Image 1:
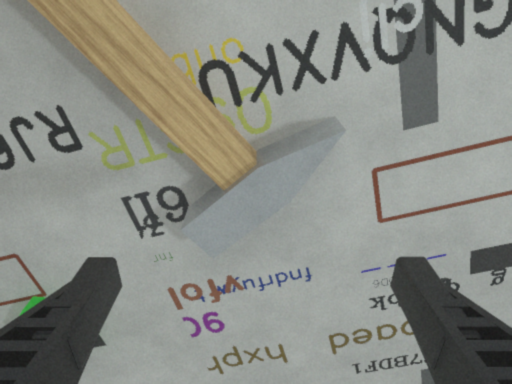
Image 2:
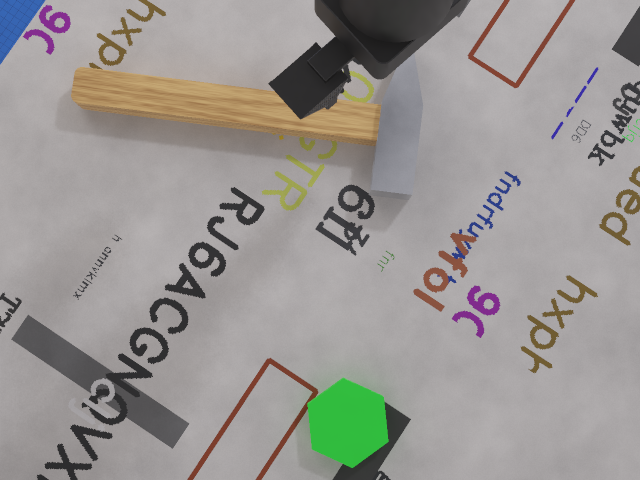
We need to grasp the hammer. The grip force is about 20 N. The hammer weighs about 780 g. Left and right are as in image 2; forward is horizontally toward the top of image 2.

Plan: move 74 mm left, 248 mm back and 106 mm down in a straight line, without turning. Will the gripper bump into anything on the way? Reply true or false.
false
